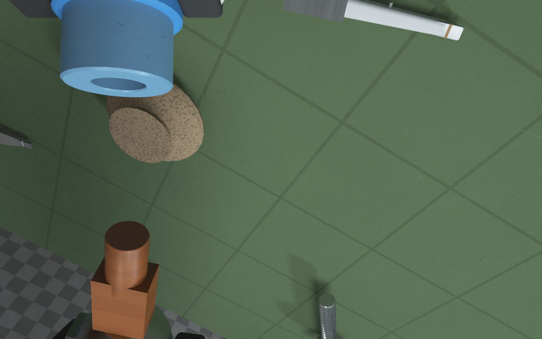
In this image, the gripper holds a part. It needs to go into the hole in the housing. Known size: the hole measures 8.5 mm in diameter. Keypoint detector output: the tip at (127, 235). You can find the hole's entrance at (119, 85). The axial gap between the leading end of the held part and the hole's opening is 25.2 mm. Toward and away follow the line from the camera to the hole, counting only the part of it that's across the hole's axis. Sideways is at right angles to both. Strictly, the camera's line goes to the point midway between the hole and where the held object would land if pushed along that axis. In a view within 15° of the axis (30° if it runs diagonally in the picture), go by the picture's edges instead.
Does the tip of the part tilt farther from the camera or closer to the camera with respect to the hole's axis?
Closer
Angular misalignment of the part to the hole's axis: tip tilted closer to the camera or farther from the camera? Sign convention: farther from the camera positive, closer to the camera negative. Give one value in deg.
-41
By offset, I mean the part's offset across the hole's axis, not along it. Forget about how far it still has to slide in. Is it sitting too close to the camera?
No
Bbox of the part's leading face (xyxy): [104, 220, 150, 251]
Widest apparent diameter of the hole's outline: 55 px
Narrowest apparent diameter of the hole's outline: 13 px
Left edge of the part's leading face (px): (104, 235)
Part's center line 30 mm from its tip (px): (124, 332)
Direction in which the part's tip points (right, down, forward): [0.24, -0.78, -0.57]
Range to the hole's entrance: 7.5 cm
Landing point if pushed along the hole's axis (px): (130, 92)
